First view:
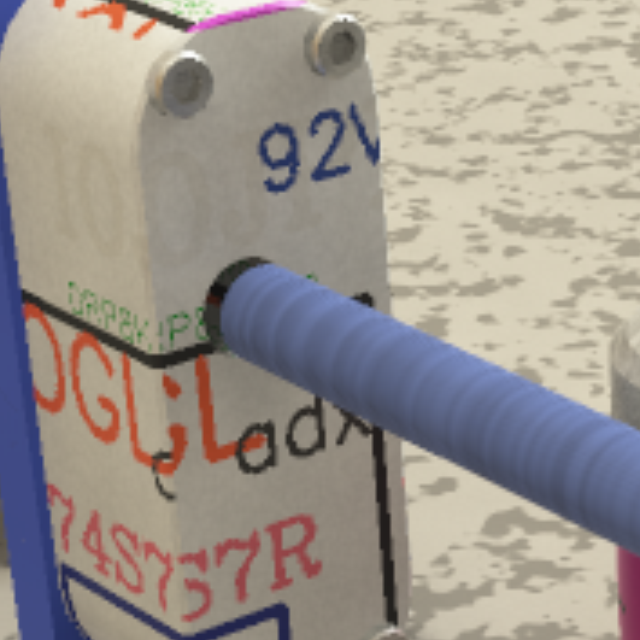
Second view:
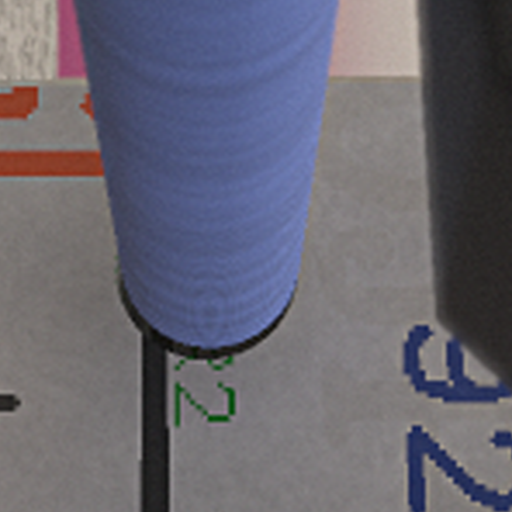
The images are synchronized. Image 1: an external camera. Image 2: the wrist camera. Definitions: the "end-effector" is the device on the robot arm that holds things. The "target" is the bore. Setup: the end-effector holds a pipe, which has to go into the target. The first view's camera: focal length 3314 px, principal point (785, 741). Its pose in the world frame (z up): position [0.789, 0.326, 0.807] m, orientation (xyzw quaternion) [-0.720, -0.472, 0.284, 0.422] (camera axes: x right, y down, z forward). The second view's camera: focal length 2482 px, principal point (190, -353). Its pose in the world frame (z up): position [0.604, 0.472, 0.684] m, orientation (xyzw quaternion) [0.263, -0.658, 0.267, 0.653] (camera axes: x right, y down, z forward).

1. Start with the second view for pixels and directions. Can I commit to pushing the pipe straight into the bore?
Yes. It's lined up and straight, so guide it straight in.
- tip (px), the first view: (262, 313)
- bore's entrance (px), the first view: (247, 307)
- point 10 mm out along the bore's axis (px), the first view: (304, 334)
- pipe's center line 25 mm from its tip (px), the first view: (411, 384)
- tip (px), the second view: (210, 255)
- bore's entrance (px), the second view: (206, 265)
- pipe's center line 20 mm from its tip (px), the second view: (208, 172)
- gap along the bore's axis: 2.8 mm
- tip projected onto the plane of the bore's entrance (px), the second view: (210, 265)
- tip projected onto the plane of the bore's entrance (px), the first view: (247, 305)
